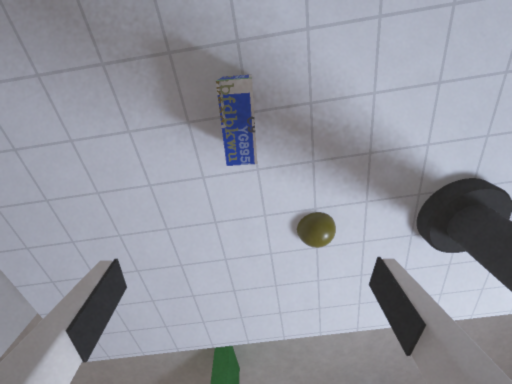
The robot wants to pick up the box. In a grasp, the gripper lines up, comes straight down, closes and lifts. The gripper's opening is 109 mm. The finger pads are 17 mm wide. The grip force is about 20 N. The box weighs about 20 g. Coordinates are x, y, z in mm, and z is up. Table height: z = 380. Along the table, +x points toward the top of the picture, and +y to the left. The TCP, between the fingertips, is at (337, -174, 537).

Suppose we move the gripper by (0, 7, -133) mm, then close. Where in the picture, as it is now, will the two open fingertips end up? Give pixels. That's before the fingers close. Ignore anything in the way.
(181, 162) and (301, 162)

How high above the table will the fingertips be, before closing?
24 mm

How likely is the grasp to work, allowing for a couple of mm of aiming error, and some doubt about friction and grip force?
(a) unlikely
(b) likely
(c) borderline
a

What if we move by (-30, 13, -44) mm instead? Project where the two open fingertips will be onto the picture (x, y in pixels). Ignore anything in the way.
(145, 255) and (313, 254)

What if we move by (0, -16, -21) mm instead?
(172, 240) and (383, 239)

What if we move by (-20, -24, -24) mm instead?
(194, 265) and (388, 264)

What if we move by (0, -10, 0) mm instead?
(146, 272) and (394, 270)
